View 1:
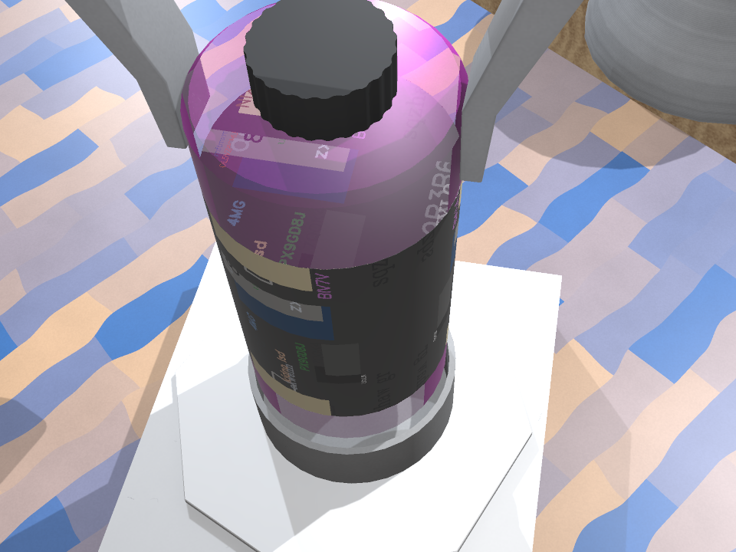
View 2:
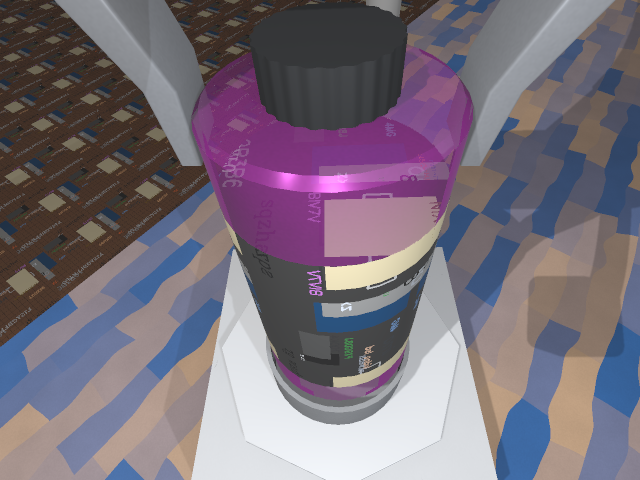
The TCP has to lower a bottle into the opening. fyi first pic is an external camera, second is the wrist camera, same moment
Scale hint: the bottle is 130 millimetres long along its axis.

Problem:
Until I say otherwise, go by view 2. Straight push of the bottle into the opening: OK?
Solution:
Yes. It's lined up and straight, so guide it straight in.
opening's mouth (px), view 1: (351, 357)
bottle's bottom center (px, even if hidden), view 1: (349, 350)
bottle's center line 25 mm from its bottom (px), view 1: (345, 310)
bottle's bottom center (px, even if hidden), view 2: (338, 332)
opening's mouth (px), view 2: (337, 336)
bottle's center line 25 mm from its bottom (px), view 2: (337, 305)
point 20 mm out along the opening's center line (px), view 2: (337, 317)
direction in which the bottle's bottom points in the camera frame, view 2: [0.05, 0.63, 0.77]
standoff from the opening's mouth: 4.2 mm
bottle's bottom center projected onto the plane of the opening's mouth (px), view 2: (338, 336)
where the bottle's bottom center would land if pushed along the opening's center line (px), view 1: (350, 357)
